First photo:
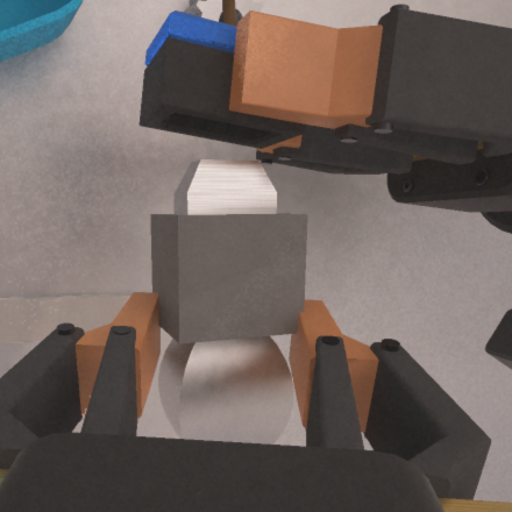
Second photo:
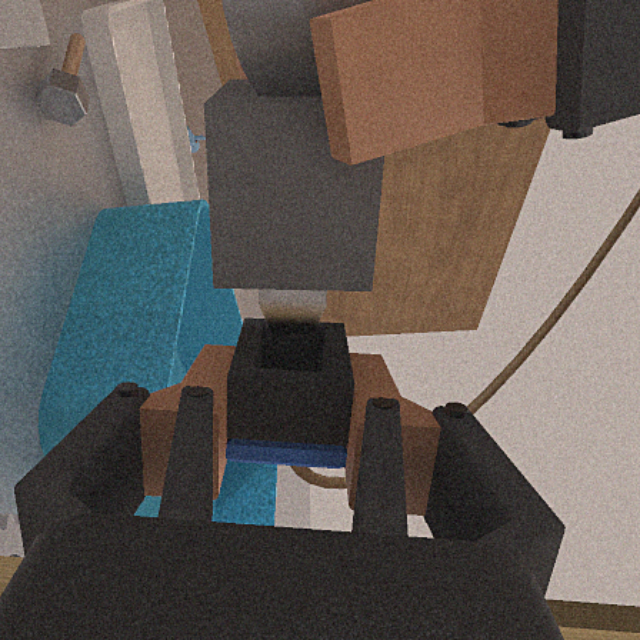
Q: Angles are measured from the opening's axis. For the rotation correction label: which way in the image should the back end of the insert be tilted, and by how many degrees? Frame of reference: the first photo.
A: Left, 7°
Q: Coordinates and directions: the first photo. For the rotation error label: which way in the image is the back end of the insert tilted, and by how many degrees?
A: Right, 7°
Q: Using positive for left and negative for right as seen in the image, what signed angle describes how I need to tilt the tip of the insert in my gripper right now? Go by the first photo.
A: -7°
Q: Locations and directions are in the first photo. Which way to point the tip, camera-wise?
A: Away from the camera.
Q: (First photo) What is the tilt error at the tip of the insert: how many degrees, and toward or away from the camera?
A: 5° toward the camera
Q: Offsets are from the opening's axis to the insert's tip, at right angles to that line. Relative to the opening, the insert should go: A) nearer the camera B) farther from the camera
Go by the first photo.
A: A
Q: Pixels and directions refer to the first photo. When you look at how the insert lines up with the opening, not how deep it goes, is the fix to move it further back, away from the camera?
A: No
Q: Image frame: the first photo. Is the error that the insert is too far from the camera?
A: Yes
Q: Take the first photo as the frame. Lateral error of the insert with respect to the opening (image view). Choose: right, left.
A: Right
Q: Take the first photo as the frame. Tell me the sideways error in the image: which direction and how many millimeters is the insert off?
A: Right, 3.1 mm
